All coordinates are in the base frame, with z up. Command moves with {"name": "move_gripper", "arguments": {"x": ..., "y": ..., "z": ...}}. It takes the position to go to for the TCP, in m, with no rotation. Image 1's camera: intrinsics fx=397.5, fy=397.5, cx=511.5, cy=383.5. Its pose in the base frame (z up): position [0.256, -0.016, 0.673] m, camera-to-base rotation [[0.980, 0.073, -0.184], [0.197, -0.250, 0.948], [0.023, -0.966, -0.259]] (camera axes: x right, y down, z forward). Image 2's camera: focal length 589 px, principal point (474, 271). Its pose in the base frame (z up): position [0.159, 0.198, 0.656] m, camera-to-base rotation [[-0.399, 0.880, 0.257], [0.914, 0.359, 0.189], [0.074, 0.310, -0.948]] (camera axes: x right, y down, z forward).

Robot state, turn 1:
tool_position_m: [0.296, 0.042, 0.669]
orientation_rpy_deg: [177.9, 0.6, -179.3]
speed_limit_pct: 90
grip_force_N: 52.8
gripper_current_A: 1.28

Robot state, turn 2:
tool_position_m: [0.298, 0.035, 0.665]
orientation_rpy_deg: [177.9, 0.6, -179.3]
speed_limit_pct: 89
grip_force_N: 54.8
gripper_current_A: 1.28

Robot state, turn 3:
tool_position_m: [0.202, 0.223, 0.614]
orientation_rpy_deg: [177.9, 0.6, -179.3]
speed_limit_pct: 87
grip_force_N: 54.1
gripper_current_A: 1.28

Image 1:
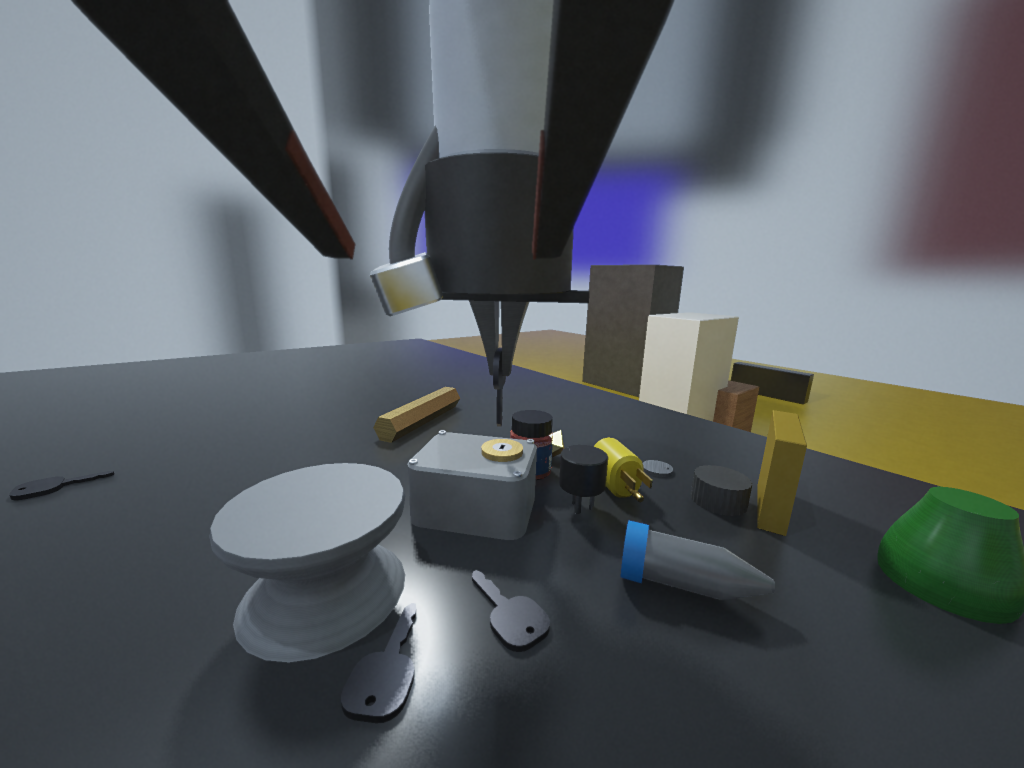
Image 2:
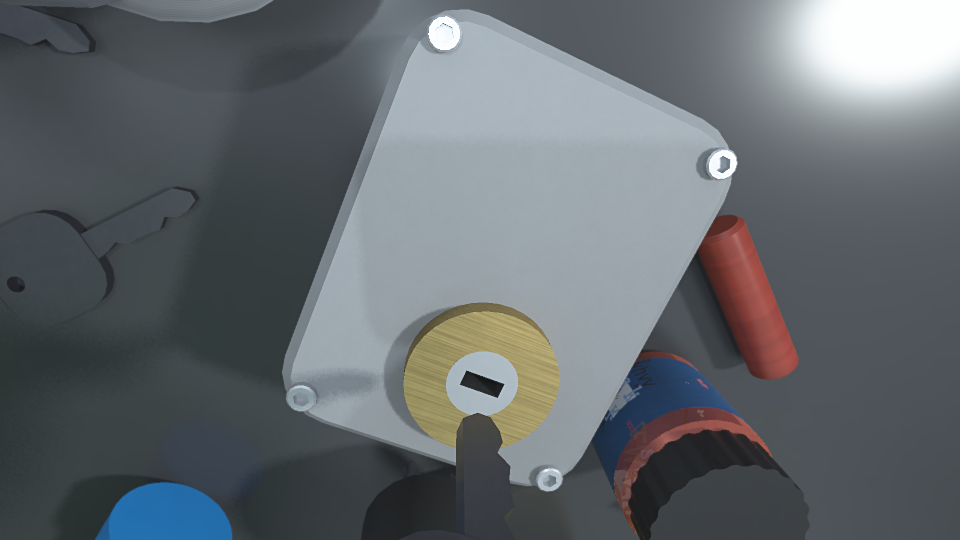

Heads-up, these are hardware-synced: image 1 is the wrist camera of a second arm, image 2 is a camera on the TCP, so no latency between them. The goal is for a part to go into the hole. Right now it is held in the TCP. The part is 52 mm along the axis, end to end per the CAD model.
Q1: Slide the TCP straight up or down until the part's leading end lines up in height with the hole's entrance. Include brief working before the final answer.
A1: Now at [0.202, 0.223, 0.614]
Move by [0.000, 0.000, -0.016]
x: 0.202 + 0.000 = 0.202
y: 0.223 + 0.000 = 0.223
z: 0.614 - 0.016 = 0.598
Answer: {"name": "move_gripper", "arguments": {"x": 0.202, "y": 0.223, "z": 0.598}}
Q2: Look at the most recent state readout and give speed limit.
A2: 87%
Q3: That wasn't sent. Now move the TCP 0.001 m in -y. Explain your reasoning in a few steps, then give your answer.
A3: Now at [0.202, 0.223, 0.614]
Move by [0.000, -0.001, 0.000]
x: 0.202 + 0.000 = 0.202
y: 0.223 - 0.001 = 0.222
z: 0.614 + 0.000 = 0.614
Answer: {"name": "move_gripper", "arguments": {"x": 0.202, "y": 0.222, "z": 0.614}}
